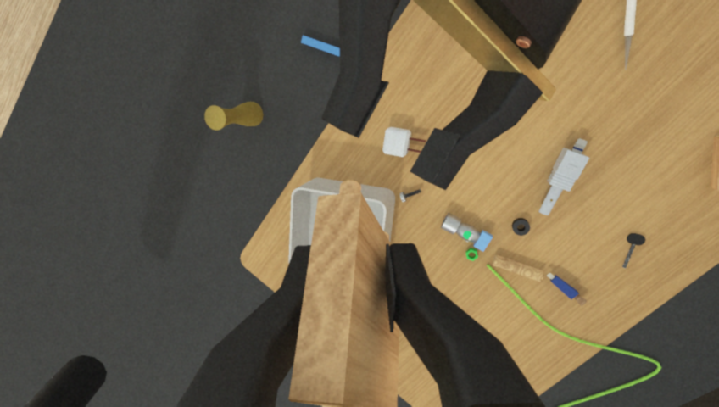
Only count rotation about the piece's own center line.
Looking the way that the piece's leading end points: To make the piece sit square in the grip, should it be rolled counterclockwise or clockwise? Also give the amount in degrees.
Clockwise, 17.3 degrees
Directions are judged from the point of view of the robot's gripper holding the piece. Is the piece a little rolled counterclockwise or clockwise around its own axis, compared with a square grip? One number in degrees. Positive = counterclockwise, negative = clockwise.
17.3
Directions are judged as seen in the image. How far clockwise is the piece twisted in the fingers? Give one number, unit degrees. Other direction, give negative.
-17.3
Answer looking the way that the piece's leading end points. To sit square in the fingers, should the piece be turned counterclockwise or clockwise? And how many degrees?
Clockwise, 17.3 degrees
